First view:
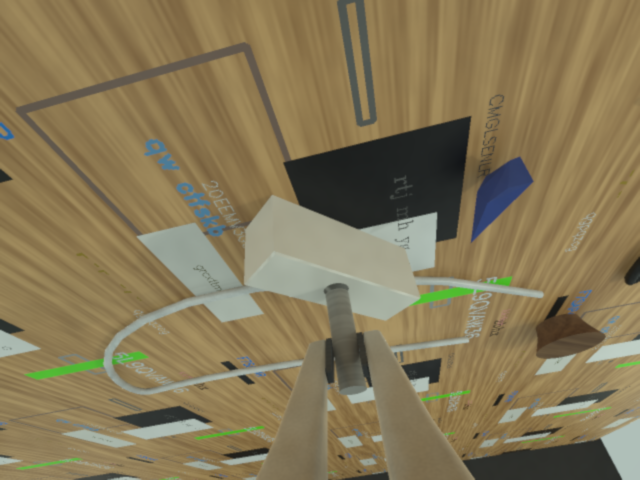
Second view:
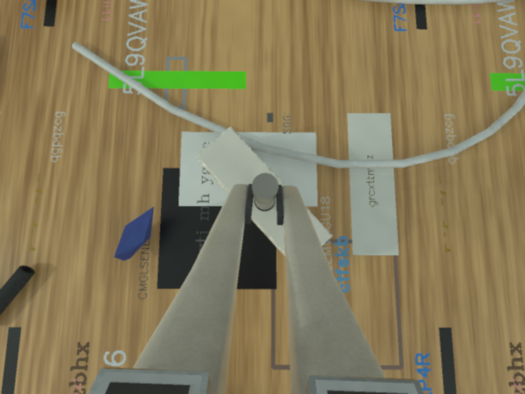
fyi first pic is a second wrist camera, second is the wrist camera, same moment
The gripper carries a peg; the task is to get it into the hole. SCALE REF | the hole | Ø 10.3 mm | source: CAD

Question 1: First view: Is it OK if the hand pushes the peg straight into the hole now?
Yes. It's lined up and straight, so slide it straight in.

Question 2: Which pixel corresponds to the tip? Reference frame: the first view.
(337, 294)

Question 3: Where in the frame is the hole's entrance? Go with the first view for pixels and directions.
(336, 289)

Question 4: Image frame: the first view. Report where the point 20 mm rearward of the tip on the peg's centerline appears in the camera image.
(345, 341)

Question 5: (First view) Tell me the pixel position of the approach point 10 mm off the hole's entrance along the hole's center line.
(339, 312)

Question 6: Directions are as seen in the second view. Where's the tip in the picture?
(264, 199)

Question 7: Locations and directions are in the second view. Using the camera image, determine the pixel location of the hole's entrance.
(264, 200)

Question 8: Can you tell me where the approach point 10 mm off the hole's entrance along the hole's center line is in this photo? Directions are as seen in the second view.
(265, 198)

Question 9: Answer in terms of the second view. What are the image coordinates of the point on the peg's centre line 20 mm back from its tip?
(264, 193)

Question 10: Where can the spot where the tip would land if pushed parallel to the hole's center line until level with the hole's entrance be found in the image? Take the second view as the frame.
(264, 200)

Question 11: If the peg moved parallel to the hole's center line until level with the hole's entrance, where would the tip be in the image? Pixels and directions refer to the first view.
(336, 290)
